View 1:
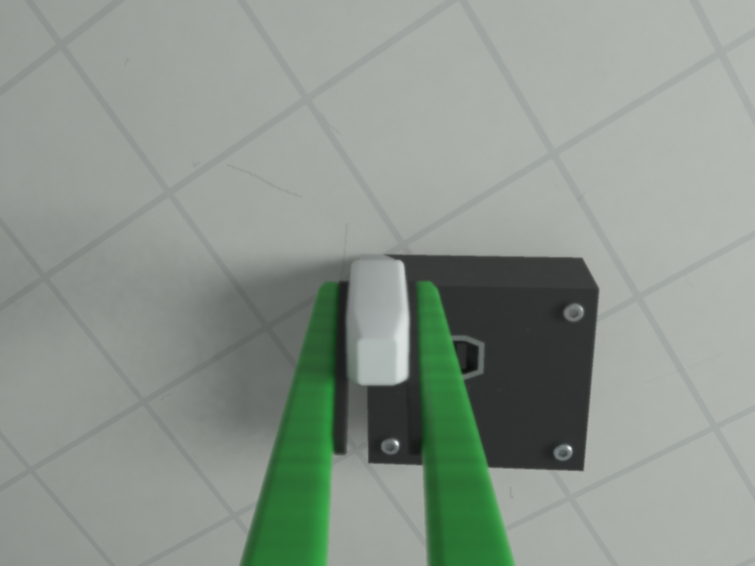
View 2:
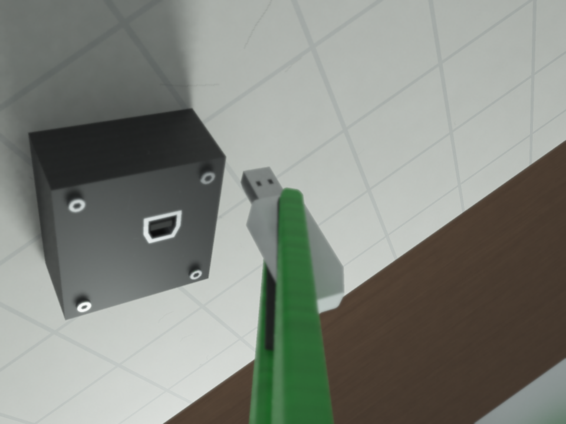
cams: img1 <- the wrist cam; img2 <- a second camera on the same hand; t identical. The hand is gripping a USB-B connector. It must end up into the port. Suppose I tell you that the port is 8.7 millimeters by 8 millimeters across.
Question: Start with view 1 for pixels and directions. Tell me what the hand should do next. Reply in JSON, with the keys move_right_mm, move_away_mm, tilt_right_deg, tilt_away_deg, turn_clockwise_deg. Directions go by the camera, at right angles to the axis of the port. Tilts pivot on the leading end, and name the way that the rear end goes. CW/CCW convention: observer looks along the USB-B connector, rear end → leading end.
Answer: {"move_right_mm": 20.4, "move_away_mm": 22.0, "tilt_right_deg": -5, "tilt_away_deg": -2, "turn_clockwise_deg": -1}
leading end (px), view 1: (377, 270)
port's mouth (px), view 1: (461, 357)
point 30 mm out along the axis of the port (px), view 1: (464, 419)
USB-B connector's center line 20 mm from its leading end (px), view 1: (377, 306)
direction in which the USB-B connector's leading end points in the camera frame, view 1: [0.00, -0.36, 0.93]
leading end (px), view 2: (253, 177)
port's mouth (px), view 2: (162, 227)
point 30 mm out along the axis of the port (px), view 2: (204, 305)
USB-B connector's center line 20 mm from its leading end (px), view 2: (284, 230)
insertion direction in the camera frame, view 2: [-0.48, -0.66, 0.58]
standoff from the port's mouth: 7 mm
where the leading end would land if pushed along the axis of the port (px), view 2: (242, 162)
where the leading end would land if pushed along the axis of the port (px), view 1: (379, 261)
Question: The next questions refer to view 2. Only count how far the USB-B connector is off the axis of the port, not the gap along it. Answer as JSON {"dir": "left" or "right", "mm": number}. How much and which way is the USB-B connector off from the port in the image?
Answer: {"dir": "right", "mm": 29}
